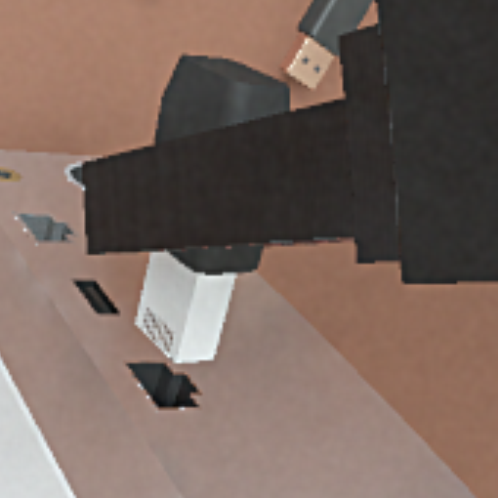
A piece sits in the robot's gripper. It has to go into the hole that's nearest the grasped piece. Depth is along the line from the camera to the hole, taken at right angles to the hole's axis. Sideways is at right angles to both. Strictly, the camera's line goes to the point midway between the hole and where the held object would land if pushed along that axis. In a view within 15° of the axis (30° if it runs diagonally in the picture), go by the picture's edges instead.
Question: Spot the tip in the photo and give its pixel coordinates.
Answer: (173, 342)
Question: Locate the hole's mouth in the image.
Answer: (161, 384)
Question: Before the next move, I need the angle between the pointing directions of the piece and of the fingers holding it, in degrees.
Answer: 63.2°
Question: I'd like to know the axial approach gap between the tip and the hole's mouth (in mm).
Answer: 11.3 mm
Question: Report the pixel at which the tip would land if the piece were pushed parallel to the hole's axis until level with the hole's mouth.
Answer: (151, 404)
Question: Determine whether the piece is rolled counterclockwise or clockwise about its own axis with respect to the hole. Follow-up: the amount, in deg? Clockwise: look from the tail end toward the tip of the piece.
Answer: counterclockwise, 4.1°
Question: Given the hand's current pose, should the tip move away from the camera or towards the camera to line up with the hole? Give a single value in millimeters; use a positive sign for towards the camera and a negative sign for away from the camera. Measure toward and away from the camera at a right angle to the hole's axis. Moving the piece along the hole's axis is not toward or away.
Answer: -6.5
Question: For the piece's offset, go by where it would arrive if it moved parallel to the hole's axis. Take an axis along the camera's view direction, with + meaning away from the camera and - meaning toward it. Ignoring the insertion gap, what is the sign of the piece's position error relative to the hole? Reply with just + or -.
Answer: -
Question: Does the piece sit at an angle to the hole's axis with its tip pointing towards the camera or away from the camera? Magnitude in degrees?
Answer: towards, 1.4°
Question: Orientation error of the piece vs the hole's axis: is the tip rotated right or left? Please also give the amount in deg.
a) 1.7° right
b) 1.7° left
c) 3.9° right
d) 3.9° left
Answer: c
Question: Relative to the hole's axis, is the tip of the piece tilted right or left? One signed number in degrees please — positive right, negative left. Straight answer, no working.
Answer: 3.9
